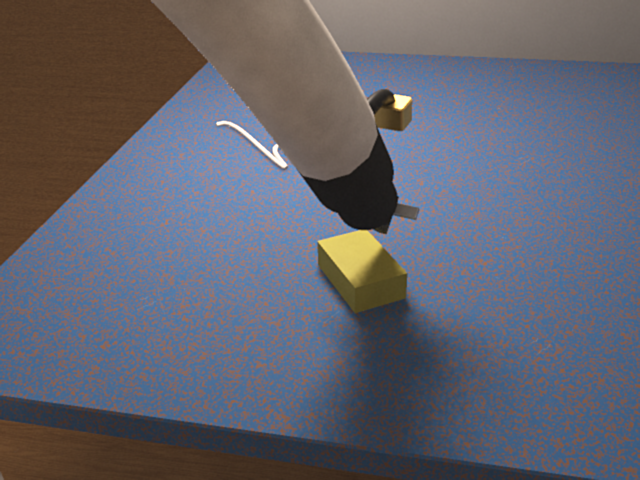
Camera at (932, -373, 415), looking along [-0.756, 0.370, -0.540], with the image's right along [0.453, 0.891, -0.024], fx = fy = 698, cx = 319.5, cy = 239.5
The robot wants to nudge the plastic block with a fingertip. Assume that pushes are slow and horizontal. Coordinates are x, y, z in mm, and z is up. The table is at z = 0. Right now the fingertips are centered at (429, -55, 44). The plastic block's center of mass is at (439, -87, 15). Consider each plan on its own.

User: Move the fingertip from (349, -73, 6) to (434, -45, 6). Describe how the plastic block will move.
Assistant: It slides, and turns clockwise by about 45° (seen from above).

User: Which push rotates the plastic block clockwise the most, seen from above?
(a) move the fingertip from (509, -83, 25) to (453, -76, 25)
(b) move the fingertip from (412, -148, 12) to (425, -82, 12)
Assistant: (b)

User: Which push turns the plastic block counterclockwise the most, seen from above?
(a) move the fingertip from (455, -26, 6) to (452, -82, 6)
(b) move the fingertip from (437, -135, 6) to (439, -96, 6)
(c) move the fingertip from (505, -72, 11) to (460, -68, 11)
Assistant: (c)
